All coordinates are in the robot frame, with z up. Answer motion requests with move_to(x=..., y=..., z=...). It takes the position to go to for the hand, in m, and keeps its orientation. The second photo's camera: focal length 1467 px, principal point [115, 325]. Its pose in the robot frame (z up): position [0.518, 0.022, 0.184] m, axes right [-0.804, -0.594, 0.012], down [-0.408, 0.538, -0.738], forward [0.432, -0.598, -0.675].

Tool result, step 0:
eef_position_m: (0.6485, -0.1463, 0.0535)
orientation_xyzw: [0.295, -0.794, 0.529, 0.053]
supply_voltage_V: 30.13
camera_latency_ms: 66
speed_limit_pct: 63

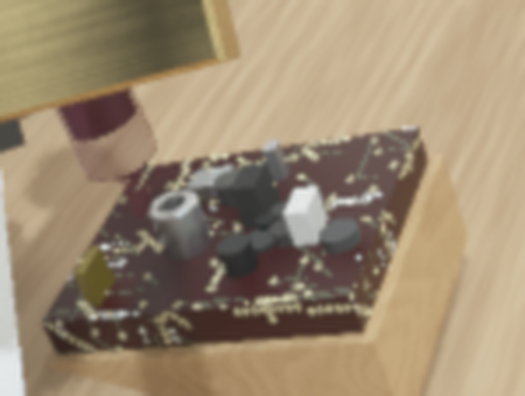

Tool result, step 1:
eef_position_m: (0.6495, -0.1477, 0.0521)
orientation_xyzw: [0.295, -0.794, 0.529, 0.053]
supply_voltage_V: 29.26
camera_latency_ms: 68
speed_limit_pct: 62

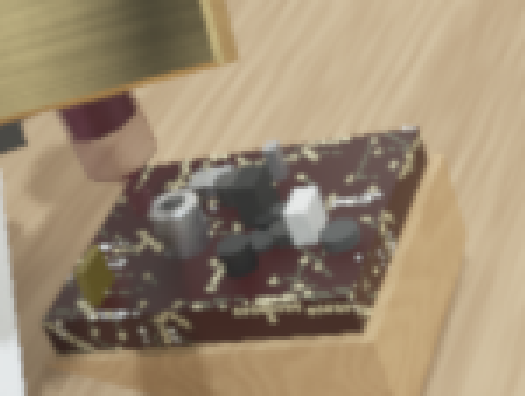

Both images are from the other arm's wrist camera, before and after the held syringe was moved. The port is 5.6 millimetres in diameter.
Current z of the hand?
0.0521 m
